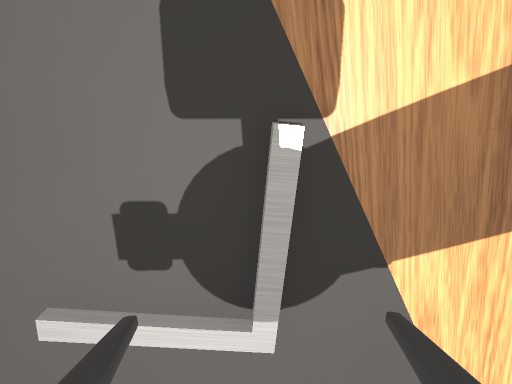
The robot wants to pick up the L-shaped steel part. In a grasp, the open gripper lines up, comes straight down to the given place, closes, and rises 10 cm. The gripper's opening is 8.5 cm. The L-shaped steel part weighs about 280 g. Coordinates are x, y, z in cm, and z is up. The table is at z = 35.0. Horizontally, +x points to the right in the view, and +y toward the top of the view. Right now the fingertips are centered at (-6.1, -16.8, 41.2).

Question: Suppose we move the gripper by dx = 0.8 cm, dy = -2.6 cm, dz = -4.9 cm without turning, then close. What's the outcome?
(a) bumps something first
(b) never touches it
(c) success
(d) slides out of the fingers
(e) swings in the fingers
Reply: b
